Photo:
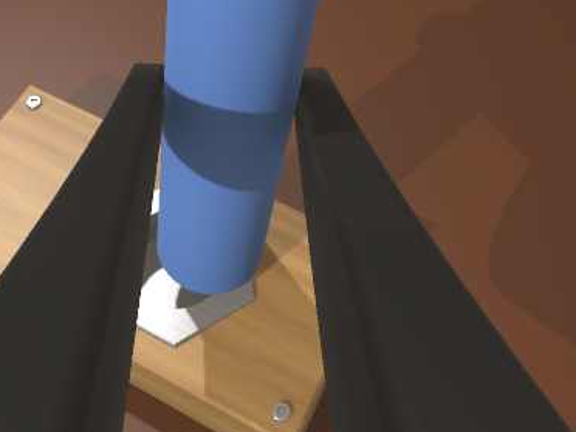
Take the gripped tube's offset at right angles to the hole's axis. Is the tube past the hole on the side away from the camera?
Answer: Yes

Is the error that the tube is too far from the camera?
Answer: Yes

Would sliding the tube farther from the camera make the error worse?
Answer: Yes

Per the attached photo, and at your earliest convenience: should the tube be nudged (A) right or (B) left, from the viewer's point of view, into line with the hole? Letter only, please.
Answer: B

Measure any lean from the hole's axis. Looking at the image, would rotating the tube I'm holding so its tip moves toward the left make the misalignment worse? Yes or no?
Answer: Yes

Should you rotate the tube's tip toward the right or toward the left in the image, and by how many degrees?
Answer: Toward the right, 3°
